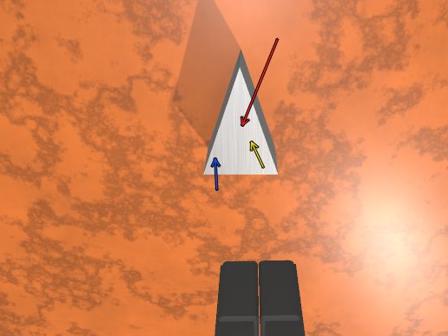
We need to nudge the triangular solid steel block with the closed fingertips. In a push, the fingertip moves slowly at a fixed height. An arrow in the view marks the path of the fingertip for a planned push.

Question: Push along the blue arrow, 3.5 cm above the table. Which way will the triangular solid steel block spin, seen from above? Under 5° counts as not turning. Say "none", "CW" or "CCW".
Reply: CW
